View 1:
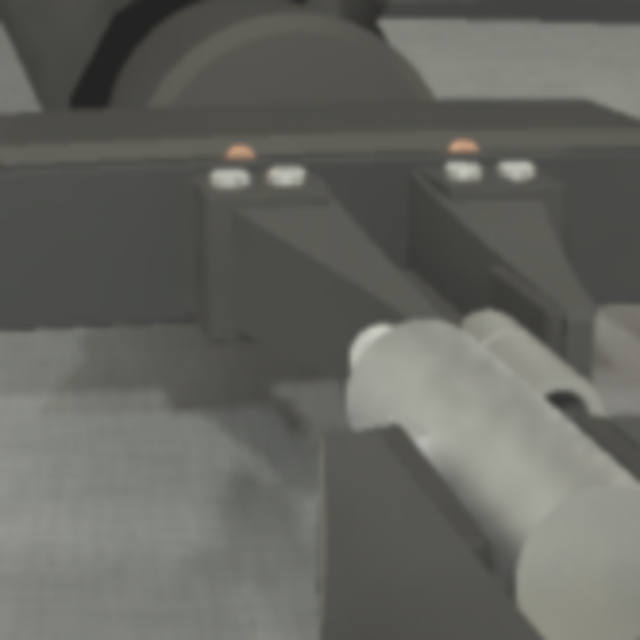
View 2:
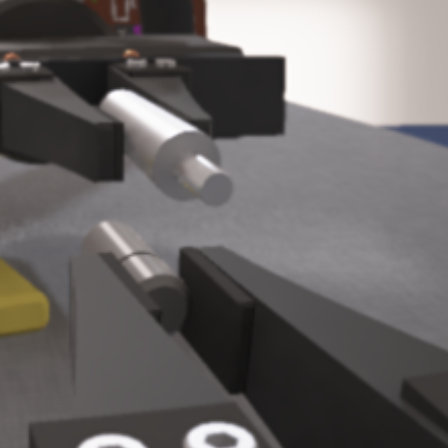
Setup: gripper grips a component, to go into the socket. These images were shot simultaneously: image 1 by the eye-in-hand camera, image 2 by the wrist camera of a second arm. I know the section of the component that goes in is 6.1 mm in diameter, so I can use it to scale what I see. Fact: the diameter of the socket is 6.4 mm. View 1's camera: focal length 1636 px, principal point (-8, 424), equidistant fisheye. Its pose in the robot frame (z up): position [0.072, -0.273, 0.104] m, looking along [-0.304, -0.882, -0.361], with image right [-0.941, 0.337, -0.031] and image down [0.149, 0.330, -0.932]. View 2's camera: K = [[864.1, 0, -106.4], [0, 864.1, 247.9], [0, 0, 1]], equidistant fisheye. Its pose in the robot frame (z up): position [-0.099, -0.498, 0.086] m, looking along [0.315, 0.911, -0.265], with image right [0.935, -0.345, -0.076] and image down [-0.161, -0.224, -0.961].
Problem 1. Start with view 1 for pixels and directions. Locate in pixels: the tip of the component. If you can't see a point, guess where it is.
(381, 357)

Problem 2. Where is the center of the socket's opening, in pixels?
(559, 422)

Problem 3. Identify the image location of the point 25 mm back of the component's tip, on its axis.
(458, 431)

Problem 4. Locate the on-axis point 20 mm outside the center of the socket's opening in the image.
(635, 496)

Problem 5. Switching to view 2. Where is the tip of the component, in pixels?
(217, 189)

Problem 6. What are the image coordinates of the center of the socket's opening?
(110, 250)

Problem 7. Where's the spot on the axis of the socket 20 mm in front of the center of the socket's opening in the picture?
(80, 215)

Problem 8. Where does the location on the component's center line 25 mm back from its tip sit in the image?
(167, 150)

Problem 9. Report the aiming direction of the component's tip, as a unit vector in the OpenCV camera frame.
[0.03, 0.36, -0.93]

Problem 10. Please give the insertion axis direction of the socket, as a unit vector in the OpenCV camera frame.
[0.03, 0.31, -0.95]

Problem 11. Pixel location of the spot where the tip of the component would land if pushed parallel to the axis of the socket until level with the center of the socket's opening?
(223, 193)

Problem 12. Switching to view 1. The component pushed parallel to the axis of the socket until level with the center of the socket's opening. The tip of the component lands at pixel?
(374, 349)

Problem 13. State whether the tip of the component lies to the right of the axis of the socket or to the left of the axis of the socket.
Left

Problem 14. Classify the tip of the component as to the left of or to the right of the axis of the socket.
Left

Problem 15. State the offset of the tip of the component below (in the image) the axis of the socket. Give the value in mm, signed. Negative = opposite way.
-7.2

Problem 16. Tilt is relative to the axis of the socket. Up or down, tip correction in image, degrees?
Up 3°

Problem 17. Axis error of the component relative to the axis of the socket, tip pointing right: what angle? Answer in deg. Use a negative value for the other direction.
0

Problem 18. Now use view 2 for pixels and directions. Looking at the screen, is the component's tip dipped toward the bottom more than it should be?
Yes

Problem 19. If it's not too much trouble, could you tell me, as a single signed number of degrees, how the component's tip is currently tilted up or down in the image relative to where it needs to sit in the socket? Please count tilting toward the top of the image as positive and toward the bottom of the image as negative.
-3°
